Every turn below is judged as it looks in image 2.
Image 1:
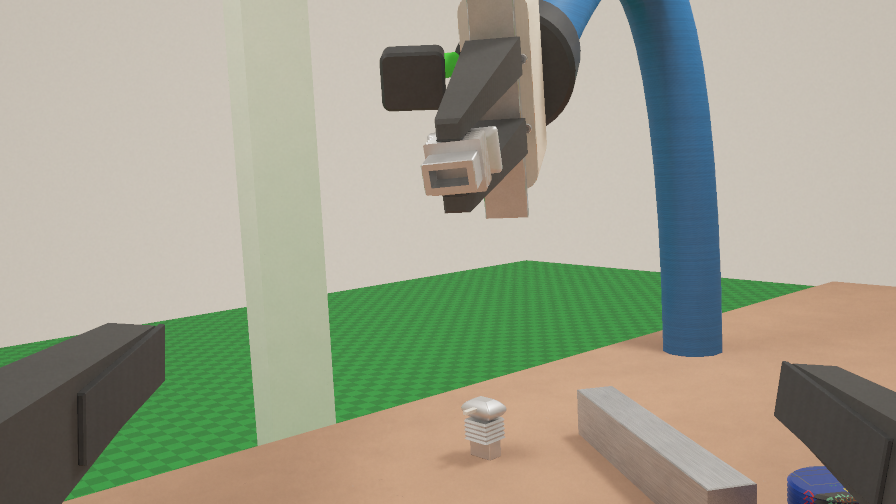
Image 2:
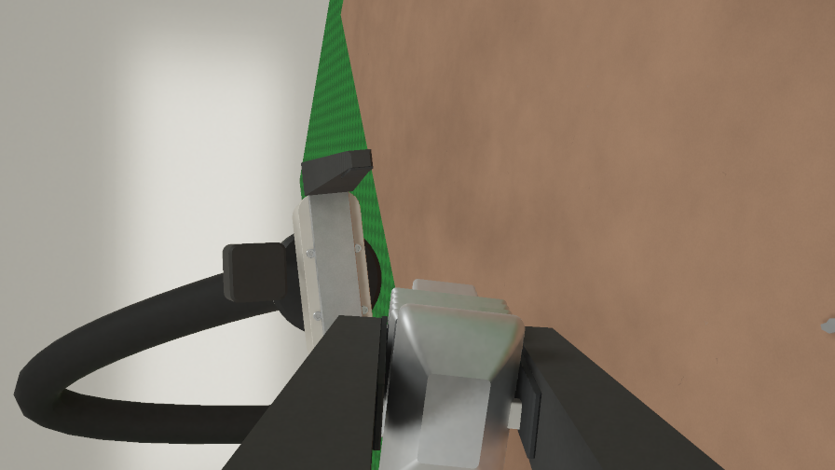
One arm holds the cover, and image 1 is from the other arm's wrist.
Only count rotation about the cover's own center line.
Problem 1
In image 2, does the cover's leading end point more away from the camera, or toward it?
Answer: away
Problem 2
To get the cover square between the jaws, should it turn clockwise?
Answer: no
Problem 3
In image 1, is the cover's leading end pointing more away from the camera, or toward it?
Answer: toward
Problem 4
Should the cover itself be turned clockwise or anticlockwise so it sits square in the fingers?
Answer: anticlockwise
